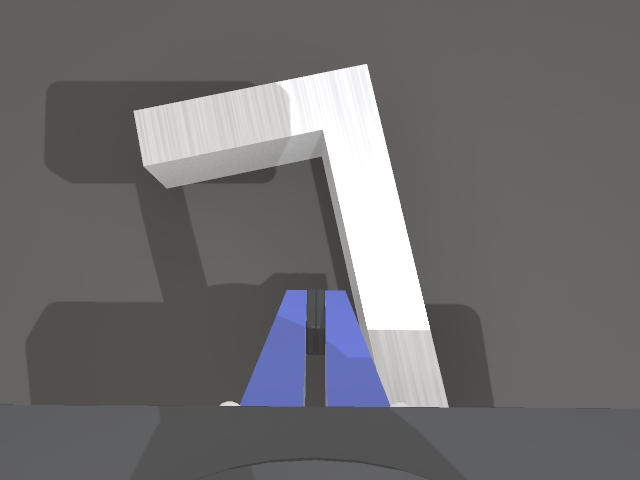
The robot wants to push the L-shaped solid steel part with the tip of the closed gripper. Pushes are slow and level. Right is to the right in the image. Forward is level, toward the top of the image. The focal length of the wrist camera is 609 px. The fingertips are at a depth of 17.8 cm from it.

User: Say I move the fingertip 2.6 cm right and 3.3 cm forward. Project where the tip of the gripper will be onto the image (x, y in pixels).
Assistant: (401, 191)

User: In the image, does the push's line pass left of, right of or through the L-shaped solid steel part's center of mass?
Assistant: Right of it

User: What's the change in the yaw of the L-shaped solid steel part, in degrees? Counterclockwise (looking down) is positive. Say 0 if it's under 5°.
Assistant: 32
